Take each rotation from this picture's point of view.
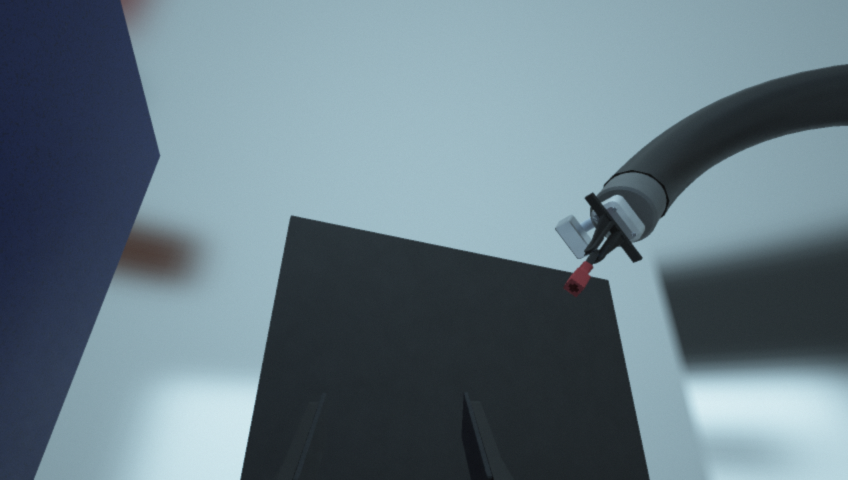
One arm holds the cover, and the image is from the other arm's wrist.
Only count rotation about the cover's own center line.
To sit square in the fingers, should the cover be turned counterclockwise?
no

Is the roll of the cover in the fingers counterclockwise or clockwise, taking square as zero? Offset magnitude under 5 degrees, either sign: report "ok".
counterclockwise
